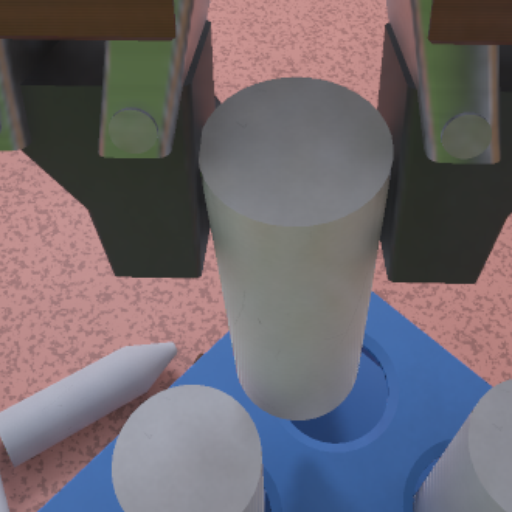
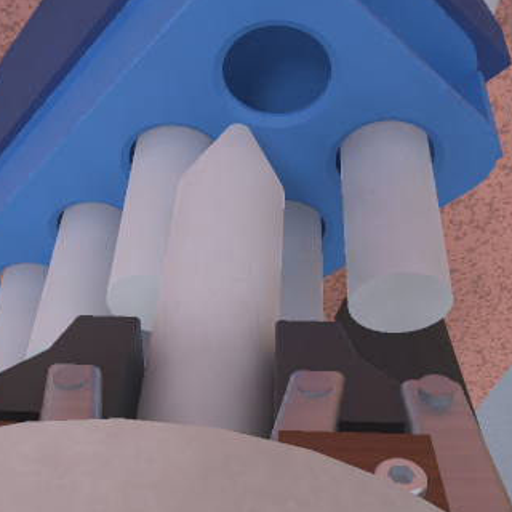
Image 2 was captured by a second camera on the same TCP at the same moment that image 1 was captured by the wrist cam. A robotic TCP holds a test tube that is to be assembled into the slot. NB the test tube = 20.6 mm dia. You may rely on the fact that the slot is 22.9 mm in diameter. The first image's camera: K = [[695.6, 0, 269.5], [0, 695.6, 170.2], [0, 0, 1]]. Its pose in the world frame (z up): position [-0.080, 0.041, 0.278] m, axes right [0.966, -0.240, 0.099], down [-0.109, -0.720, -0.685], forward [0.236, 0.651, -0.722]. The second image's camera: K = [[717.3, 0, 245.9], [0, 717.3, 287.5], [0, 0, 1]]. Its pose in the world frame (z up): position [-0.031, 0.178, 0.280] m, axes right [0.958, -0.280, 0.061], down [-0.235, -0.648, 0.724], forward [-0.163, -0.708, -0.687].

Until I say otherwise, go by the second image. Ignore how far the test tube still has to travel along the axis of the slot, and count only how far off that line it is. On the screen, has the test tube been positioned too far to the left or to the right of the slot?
It has been positioned too far to the left.
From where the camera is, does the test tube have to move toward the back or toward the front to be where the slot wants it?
front
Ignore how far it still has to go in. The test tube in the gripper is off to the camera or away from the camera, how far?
Away from the camera, 6.9 mm.
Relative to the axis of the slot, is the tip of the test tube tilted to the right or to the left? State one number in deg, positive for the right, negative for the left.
+2
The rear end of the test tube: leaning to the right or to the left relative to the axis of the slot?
Left
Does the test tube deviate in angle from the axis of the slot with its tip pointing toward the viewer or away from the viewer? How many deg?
Away, 1 degree
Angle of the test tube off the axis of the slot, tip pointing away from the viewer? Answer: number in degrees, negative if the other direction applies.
+1
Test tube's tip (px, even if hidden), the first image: (297, 398)
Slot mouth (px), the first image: (333, 384)
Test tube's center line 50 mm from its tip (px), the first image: (296, 261)
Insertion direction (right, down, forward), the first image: [0.01, 0.60, 0.80]
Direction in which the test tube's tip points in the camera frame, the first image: [0.03, 0.62, 0.78]
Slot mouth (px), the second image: (276, 77)
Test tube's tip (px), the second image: (238, 133)
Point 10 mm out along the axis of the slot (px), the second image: (275, 108)
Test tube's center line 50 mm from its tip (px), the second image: (215, 331)
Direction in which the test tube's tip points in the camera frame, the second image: [0.07, -0.79, 0.61]
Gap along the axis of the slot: 9.9 mm
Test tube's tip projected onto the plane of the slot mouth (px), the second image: (240, 102)
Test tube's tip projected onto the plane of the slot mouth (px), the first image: (296, 415)
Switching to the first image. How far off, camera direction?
7.6 mm too close to the camera.
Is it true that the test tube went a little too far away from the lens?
No
